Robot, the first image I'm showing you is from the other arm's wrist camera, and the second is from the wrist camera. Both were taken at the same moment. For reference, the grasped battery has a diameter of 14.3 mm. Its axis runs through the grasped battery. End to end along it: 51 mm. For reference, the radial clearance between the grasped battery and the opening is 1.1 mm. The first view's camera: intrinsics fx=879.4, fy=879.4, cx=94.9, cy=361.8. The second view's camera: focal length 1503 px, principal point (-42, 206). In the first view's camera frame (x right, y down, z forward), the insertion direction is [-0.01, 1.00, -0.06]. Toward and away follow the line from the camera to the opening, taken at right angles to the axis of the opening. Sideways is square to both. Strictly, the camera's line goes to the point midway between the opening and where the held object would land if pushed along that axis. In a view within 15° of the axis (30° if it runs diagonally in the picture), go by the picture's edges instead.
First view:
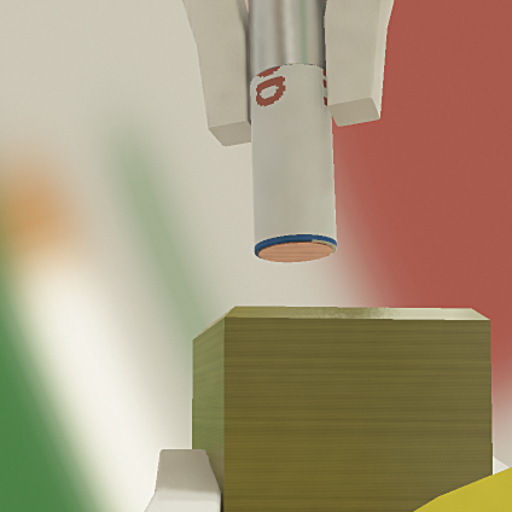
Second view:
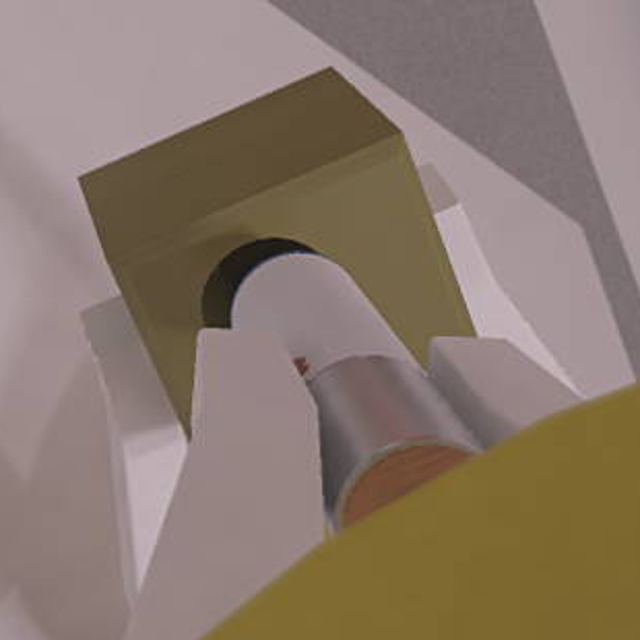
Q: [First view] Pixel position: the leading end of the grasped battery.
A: (295, 253)
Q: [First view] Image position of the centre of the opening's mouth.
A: (293, 324)
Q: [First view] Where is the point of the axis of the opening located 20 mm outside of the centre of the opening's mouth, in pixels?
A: (293, 208)
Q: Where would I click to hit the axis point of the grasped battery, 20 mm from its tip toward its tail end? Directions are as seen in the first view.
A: (291, 145)
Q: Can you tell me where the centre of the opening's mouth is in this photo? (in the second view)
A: (269, 301)
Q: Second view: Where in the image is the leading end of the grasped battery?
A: (294, 311)
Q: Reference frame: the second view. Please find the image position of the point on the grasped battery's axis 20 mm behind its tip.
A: (336, 378)
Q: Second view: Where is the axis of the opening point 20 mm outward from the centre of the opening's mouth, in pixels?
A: (312, 375)
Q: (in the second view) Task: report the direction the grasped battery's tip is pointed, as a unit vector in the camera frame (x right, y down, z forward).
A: [0.01, -0.26, 0.96]
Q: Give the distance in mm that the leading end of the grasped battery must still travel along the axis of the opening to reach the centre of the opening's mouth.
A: 13.1 mm
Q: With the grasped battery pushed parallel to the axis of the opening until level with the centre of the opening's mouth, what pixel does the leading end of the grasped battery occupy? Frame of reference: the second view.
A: (267, 267)
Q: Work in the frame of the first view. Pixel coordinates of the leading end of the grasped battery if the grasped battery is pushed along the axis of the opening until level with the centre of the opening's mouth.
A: (295, 326)
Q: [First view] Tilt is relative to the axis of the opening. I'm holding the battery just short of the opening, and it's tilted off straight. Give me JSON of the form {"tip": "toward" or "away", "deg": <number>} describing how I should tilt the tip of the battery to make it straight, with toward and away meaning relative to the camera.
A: {"tip": "away", "deg": 5}
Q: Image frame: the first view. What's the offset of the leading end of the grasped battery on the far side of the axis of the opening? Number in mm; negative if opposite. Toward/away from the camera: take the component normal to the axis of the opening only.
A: 4.6
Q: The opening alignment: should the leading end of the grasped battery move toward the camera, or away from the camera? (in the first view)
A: toward
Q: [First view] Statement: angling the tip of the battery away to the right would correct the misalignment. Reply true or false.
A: false
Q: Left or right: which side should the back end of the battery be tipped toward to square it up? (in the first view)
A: Right
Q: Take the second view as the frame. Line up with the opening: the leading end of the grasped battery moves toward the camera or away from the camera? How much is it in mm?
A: away, 4.2 mm
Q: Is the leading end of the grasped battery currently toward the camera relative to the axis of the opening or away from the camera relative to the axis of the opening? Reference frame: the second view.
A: toward
